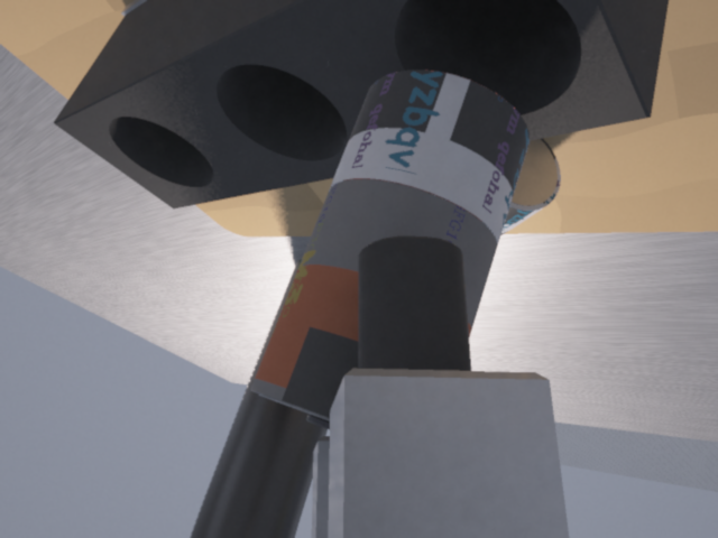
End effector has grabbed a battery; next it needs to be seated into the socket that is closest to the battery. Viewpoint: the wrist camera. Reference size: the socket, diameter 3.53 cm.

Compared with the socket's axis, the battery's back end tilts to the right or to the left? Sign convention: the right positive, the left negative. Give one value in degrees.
-1.1

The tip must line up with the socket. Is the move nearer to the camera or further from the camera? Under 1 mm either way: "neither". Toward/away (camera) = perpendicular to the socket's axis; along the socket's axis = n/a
nearer

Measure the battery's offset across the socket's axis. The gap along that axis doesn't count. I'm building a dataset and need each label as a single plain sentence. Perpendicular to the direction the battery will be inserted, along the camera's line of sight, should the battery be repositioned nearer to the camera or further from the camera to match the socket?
It should be repositioned nearer to the camera.

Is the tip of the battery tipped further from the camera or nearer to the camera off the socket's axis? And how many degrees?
8.6° nearer

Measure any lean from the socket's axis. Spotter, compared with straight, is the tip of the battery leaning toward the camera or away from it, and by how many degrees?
Toward the camera, 8.6°

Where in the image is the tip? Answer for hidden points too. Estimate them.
(446, 123)

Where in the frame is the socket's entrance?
(483, 53)

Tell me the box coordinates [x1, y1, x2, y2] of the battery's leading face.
[367, 68, 529, 167]

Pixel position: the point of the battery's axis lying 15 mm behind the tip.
(422, 189)

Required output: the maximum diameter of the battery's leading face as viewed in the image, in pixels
169

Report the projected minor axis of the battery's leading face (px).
88

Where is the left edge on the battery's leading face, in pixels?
(367, 98)

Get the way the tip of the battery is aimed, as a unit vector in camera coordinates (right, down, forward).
[0.33, -0.91, 0.25]

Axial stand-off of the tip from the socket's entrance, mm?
10.9 mm

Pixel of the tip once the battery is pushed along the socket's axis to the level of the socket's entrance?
(459, 82)

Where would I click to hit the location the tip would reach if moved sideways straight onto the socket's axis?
(470, 96)

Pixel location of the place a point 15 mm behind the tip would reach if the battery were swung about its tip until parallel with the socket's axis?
(425, 184)
